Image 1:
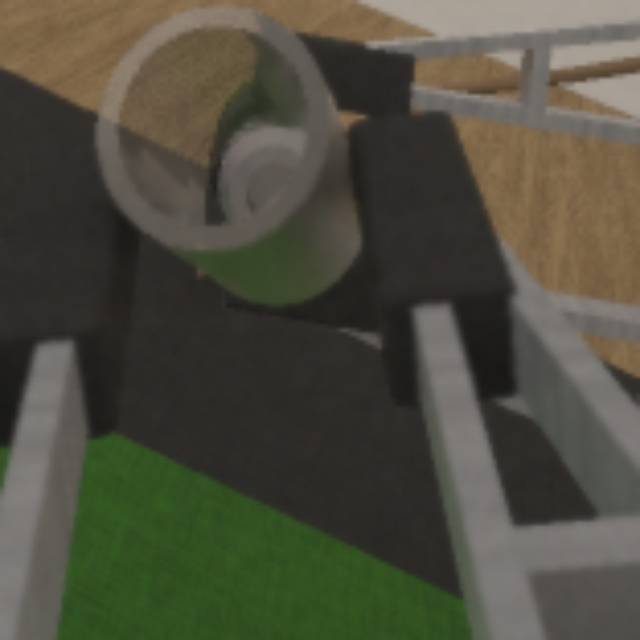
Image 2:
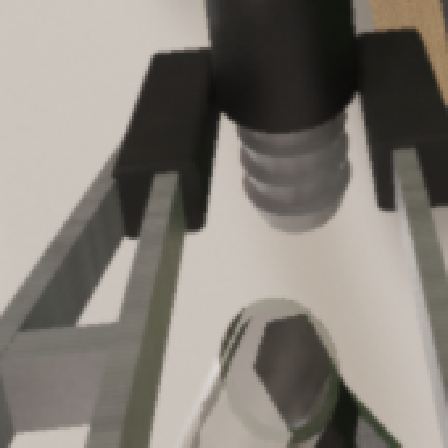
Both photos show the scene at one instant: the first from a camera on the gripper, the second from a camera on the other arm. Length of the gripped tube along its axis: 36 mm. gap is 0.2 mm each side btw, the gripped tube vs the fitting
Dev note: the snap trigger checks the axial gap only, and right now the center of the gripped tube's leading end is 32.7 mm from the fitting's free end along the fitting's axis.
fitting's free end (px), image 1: [274, 193]
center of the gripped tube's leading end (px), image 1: [277, 202]
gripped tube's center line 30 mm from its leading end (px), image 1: [224, 136]
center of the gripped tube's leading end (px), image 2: [281, 364]
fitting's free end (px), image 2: [300, 198]
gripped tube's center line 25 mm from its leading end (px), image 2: [242, 438]
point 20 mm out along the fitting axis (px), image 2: [310, 302]
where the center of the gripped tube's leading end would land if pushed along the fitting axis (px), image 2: [261, 199]
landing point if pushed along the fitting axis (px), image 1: [276, 149]

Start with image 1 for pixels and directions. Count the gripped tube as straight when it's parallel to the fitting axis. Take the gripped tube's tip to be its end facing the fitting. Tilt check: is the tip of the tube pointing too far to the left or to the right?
right

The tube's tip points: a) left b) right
b

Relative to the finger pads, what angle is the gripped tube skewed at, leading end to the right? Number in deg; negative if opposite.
7

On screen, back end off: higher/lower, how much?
Higher, 24°

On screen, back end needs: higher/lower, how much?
Lower, 24°

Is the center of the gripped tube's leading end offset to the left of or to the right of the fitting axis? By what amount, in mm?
right, 0.3 mm

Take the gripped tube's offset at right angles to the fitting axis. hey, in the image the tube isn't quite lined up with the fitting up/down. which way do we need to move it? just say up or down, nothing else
down

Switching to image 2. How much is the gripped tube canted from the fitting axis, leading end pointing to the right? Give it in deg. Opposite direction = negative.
20
